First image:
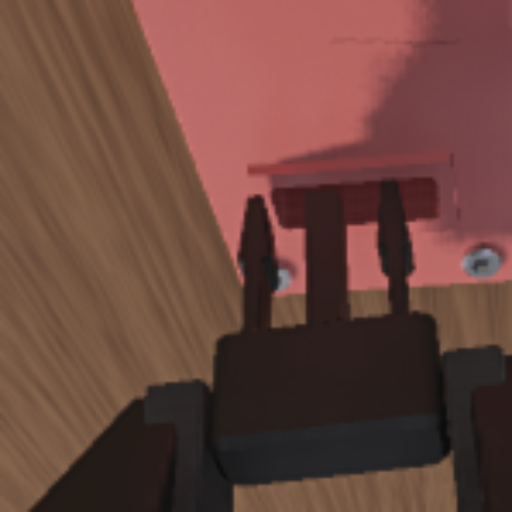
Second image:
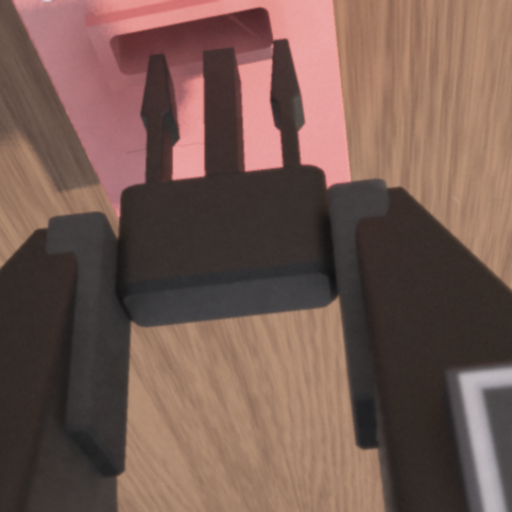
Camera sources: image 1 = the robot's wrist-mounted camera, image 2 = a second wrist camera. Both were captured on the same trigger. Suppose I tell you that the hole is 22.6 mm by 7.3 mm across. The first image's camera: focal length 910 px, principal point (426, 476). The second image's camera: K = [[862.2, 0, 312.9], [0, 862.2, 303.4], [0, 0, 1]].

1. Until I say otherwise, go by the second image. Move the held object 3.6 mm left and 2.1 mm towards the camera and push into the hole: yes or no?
No. Swing the held object's rear end 5.2 deg right, pivoting on its leading end. Then make that move, and guide it straight in.
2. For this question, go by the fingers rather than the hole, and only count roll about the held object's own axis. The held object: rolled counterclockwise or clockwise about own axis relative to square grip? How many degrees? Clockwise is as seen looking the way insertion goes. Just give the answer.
0.0 deg
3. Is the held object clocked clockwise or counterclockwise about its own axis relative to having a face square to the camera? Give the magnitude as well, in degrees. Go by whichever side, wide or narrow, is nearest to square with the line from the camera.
Counterclockwise, 8.9 deg
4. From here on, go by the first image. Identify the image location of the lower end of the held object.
(325, 206)
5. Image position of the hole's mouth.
(355, 204)
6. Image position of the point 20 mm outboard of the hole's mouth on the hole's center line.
(347, 315)
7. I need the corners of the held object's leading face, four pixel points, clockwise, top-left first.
(246, 196), (396, 177), (402, 216), (258, 234)
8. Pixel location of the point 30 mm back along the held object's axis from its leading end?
(330, 385)
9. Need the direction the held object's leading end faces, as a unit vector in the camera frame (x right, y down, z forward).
[-0.08, -0.84, 0.53]
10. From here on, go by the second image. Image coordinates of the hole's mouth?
(193, 41)
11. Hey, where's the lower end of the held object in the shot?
(222, 64)
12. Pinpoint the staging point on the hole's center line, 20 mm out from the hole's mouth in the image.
(207, 145)
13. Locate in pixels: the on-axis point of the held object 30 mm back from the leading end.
(227, 233)
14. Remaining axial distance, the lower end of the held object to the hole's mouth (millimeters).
2.9 mm
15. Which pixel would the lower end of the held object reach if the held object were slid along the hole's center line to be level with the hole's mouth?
(220, 50)
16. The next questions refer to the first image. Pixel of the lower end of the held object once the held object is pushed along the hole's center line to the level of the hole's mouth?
(327, 191)
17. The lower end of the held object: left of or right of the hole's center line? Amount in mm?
Left, 3.9 mm
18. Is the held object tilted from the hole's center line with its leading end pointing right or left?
Left
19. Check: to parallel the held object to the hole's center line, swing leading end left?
No
